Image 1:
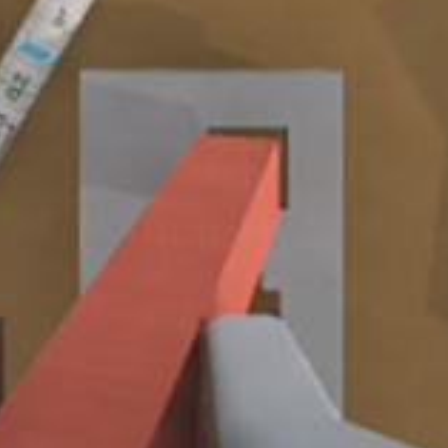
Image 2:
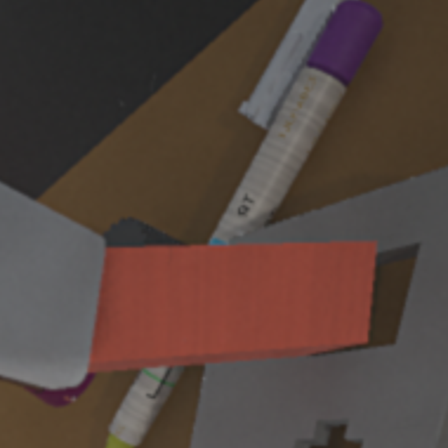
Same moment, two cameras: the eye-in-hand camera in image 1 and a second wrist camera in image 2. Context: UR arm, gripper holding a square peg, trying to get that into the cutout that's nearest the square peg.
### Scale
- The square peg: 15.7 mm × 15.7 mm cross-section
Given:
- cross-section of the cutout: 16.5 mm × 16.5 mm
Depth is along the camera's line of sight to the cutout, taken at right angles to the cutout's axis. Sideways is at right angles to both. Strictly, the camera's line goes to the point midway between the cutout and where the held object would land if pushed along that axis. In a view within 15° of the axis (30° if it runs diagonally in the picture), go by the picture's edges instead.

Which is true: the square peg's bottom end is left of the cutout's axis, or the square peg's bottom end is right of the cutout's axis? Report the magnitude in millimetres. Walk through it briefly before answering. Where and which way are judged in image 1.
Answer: Tip at [237, 175], cutout at [247, 168]
Gap along the axis ≈ 4.1 mm
Pushed straight in, it lands at [236, 171]
Its miss has a component of 11.1 px left
Scale that way ≈ 5.0 px/mm
Offset = 11.1 / 5.0 = 2.2 mm
So: left, 2.2 mm

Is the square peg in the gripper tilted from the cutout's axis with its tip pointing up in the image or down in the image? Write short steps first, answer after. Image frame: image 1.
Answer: Tip at [237, 175]
50 mm back along its center line: [163, 322]
If it were straight, that would be at [269, 243]
The difference has a component of 87.6 px down in the image
At about 7.63 px/mm, that's 87.6 / 7.63 = 11.5 mm
Its tail end leans asin(11.5 / 50) = 13° that way, so its tip points up in the image
So: up

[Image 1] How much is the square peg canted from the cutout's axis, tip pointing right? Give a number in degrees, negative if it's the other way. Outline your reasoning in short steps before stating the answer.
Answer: Tip at [237, 175]
50 mm back along its center line: [163, 322]
If it were straight, that would be at [269, 243]
The difference has a component of 104.2 px left
At about 7.63 px/mm, that's 104.2 / 7.63 = 13.7 mm
Its tail end leans asin(13.7 / 50) = 16° that way, so its tip points right
So: 16
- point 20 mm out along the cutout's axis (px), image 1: [258, 187]
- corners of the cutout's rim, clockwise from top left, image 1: [206, 127], [288, 127], [288, 209], [206, 209]
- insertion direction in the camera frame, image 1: [0.00, 0.00, 1.00]
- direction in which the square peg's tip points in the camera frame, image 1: [0.27, -0.23, 0.93]
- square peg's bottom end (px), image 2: [335, 303]
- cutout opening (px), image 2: [360, 303]
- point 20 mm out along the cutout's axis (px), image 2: [300, 270]
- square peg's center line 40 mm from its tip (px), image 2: [145, 313]
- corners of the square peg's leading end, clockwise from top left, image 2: [306, 267], [376, 241], [367, 342], [301, 356]
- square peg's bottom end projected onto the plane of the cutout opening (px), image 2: [347, 309]

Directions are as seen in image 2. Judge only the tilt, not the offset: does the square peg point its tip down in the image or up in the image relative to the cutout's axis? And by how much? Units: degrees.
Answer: up, 20°

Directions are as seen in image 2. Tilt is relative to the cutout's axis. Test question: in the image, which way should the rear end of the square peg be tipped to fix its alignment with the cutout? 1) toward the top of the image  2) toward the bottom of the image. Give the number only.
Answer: 1
